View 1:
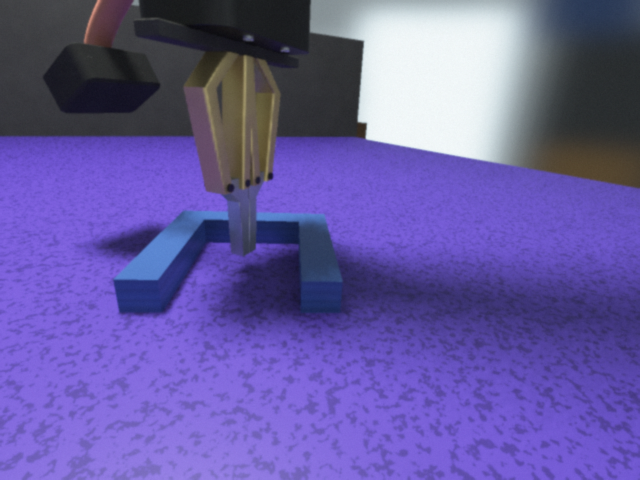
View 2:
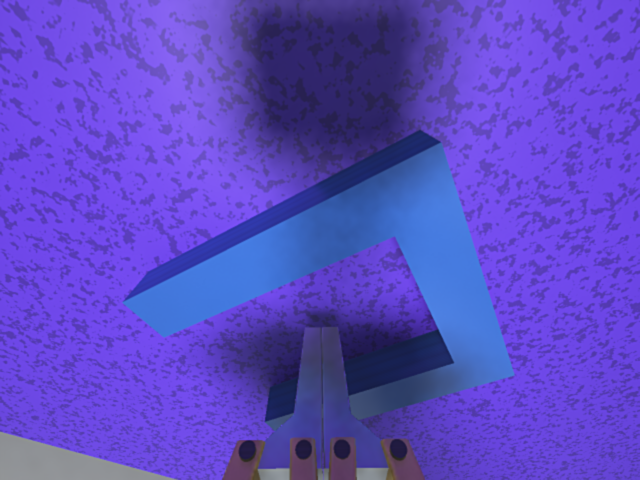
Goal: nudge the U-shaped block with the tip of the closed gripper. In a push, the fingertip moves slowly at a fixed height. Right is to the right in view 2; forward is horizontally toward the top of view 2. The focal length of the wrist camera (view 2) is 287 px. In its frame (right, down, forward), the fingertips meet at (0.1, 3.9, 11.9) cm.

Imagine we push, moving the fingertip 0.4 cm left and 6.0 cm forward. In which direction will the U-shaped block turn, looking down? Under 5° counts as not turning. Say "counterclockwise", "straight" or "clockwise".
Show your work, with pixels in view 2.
The push goes from (321, 335) to (309, 200).
In view 2, it goes mostly up.
The center of mass is at (360, 315). Projected to the push's height, it's at (360, 321).
The push's line passes left of the center of mass.
Pushing up, left of the center of mass, turns it clockwise.
Answer: clockwise

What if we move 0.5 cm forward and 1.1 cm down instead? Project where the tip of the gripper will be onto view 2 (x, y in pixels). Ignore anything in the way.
(321, 307)

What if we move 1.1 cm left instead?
(295, 335)
